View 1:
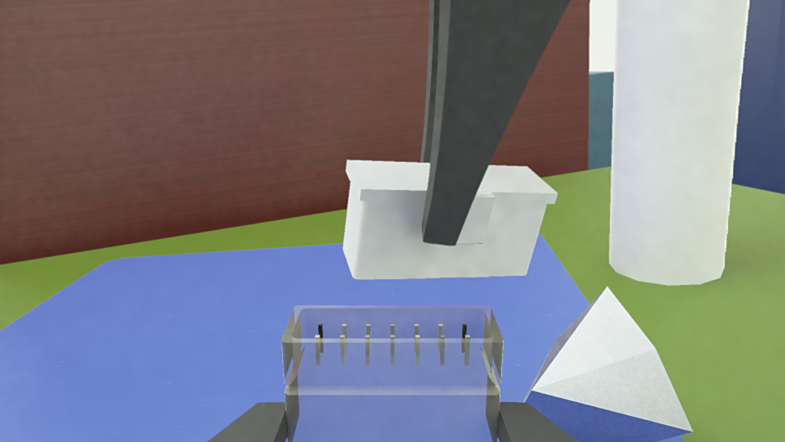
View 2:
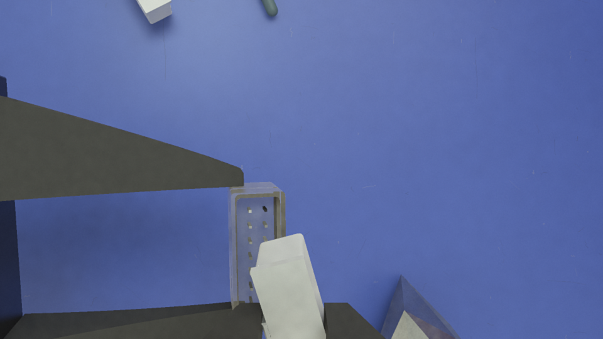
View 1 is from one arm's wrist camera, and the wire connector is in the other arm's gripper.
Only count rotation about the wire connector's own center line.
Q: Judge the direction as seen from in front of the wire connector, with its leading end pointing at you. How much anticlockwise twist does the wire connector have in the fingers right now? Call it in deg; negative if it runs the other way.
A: -15.4

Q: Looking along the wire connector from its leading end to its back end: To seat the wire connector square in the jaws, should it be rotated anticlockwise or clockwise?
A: Anticlockwise

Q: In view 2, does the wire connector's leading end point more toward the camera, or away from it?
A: Away
